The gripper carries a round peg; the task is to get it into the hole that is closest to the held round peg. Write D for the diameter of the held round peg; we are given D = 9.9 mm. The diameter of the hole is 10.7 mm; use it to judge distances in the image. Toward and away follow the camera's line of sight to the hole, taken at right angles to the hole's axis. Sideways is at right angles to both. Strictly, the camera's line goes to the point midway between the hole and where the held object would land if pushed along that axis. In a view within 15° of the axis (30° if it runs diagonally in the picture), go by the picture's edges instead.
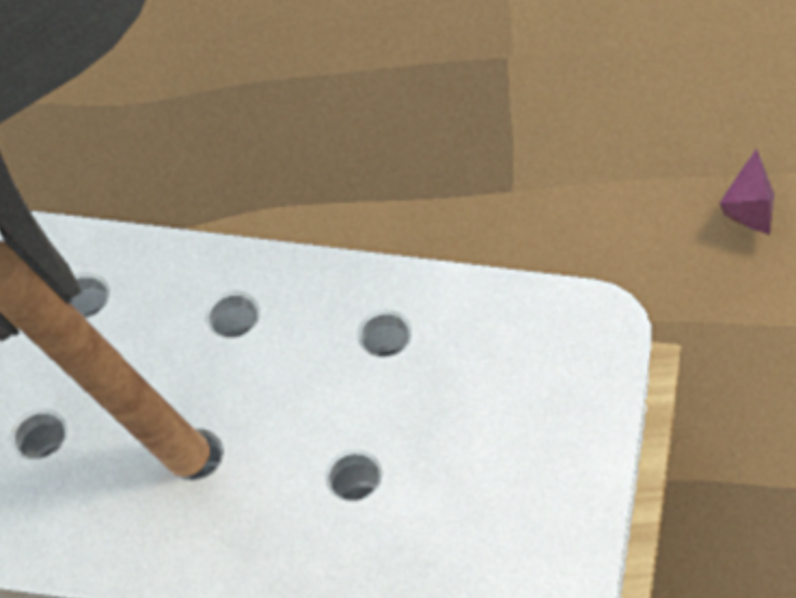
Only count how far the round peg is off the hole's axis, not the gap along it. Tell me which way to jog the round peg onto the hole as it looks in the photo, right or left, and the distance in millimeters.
Right, 1.5 millimeters
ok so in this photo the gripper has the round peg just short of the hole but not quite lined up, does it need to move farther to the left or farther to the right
farther to the right
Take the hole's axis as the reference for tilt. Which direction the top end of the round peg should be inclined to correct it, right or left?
It should be inclined to the right.
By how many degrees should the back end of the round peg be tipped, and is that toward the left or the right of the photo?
13°, toward the right.
